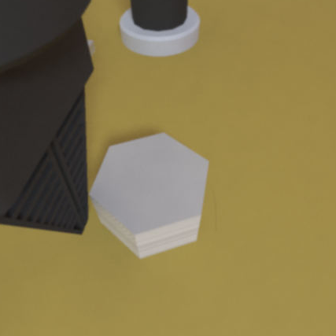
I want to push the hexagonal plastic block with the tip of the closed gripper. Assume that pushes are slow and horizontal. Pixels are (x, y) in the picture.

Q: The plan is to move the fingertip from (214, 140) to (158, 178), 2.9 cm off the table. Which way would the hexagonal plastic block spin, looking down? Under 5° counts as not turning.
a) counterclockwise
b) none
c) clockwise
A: b
